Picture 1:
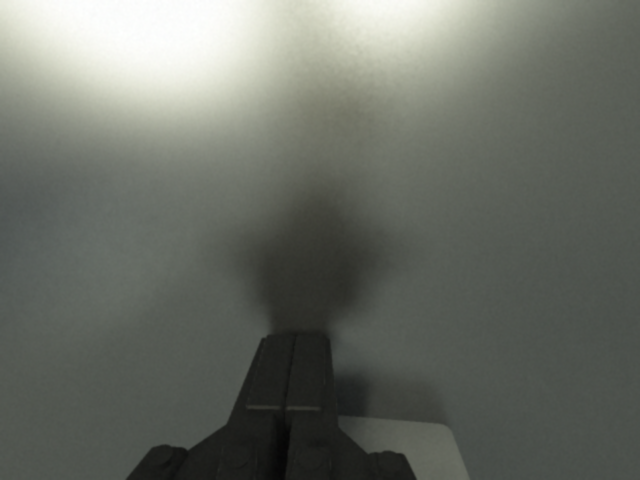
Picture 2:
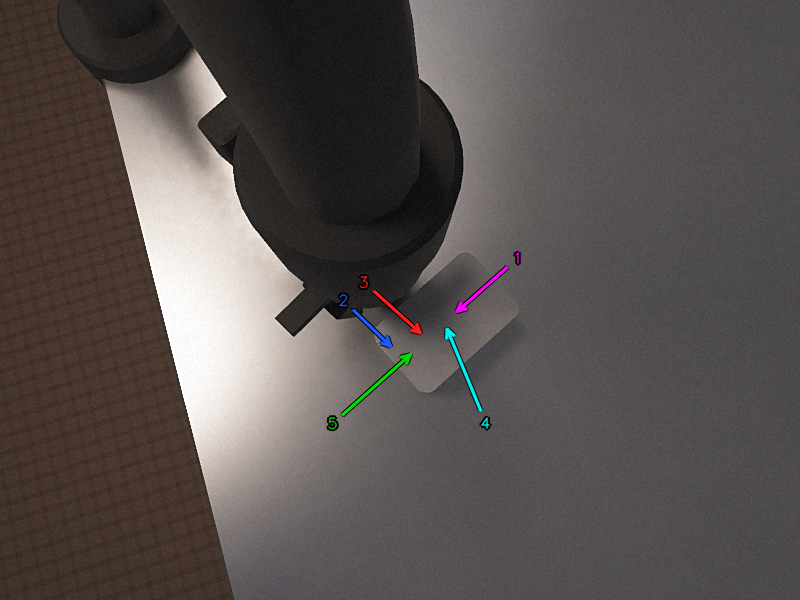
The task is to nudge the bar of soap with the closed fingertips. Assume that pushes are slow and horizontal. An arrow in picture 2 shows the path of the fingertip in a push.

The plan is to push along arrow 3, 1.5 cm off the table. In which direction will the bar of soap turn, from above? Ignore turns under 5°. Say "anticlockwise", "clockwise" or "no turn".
anticlockwise
